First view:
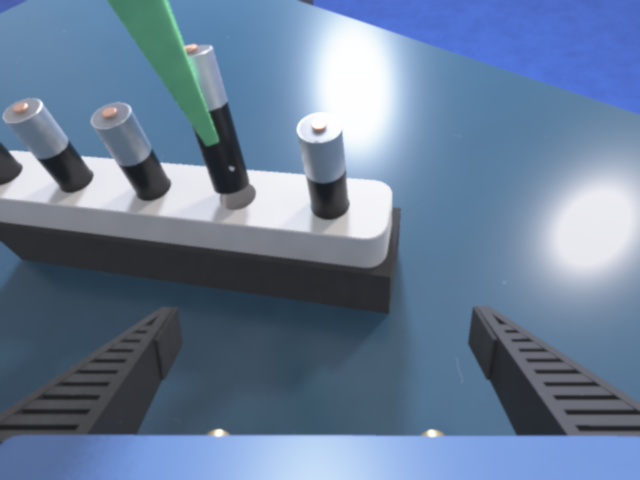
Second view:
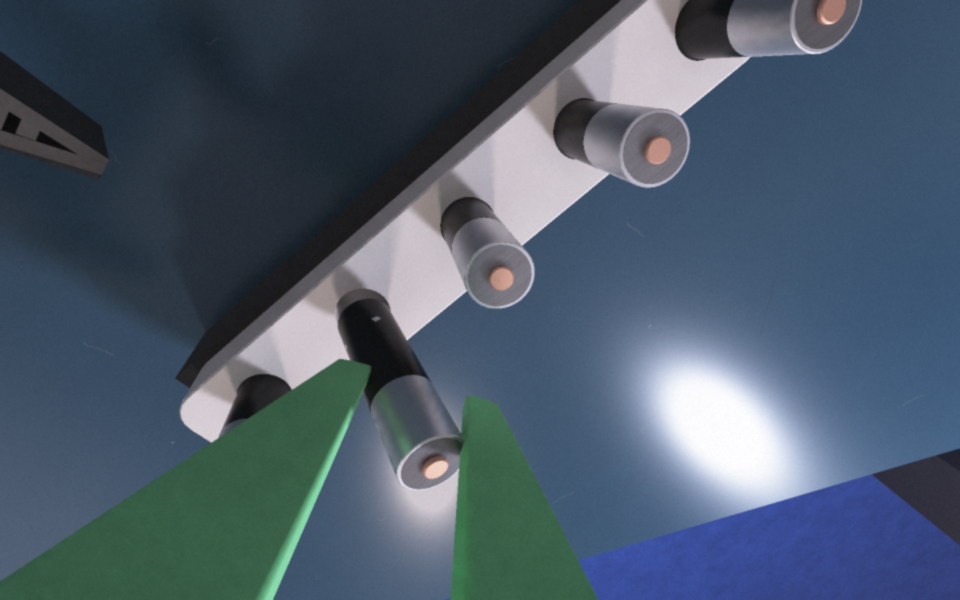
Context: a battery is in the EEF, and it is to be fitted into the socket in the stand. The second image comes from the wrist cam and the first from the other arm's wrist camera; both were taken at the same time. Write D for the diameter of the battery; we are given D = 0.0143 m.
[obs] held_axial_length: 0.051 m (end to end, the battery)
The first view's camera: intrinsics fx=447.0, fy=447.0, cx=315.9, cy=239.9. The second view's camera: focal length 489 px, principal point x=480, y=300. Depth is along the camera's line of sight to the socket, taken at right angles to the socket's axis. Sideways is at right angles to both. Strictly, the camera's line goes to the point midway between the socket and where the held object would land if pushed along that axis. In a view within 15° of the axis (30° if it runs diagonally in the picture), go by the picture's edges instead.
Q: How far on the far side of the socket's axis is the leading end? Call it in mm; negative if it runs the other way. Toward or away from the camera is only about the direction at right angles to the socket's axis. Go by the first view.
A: 0.3
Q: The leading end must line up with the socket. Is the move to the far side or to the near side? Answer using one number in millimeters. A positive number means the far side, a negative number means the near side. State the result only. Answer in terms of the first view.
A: -0.3
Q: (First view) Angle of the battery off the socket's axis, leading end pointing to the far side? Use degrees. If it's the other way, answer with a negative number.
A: -17
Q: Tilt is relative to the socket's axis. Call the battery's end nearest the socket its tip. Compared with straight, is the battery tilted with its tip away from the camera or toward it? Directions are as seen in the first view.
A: It's tilted with its tip toward the camera.
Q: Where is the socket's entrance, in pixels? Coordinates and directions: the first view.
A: x=237, y=195
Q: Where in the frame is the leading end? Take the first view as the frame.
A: x=231, y=185
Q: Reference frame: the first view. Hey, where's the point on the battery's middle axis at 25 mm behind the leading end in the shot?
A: x=213, y=124
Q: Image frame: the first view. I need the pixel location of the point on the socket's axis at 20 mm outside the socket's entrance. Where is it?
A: x=223, y=158
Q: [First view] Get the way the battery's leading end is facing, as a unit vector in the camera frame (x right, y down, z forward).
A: [0.16, 0.80, 0.58]
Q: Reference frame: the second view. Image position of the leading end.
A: x=364, y=321
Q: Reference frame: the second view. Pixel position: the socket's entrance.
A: x=363, y=313
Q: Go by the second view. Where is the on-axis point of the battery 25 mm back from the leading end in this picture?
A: x=393, y=380
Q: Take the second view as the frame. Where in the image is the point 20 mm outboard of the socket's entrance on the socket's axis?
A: x=361, y=350
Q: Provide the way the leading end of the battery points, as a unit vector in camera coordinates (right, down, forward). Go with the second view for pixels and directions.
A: [-0.44, -0.50, 0.75]
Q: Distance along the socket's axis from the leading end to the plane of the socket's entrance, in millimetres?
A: 5.9 mm
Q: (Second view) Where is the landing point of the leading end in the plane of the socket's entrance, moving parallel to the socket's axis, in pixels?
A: x=365, y=311
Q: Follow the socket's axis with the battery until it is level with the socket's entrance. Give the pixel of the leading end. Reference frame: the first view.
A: x=235, y=195
